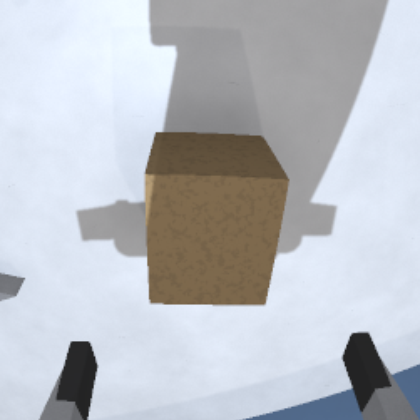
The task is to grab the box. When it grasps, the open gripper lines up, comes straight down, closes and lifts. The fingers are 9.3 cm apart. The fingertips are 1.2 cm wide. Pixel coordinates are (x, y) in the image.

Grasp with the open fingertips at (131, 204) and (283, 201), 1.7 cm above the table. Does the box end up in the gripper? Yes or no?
Yes
